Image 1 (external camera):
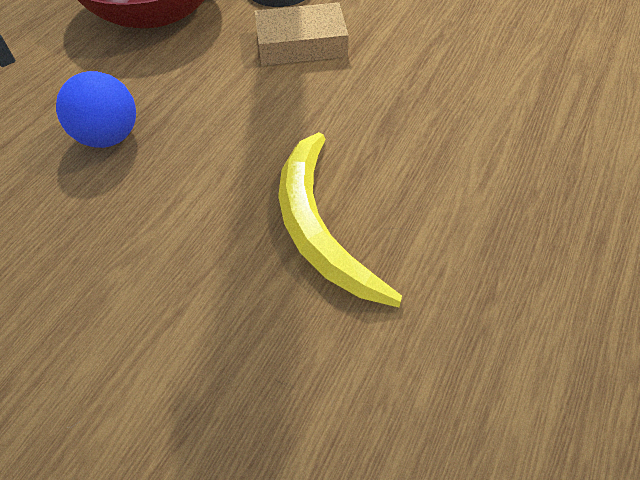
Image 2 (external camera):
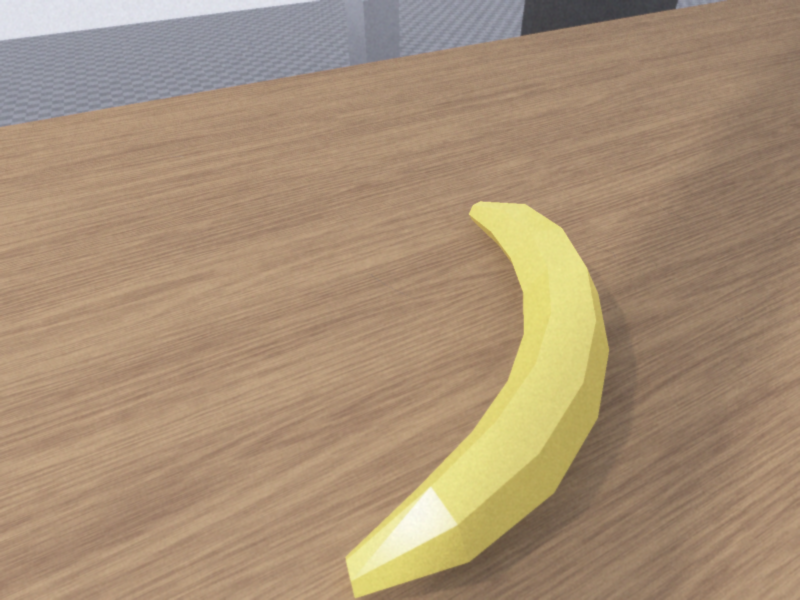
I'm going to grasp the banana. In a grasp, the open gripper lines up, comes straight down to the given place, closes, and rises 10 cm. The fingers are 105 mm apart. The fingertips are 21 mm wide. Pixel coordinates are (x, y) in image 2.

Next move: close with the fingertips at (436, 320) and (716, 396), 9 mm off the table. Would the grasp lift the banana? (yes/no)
yes
